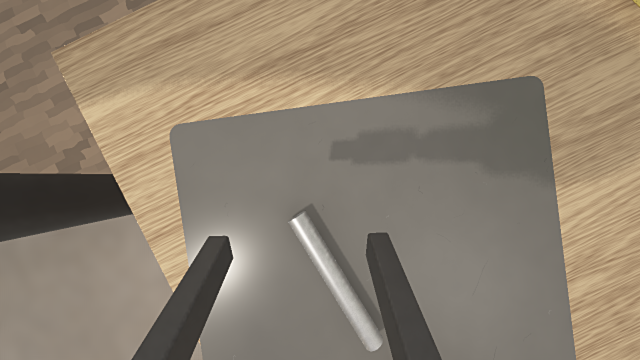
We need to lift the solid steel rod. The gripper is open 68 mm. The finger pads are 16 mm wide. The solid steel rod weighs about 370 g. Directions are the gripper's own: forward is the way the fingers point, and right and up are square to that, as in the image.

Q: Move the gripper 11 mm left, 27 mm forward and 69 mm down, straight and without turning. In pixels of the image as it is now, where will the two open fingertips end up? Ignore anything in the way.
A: (245, 293) and (337, 291)

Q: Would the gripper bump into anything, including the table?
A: No.
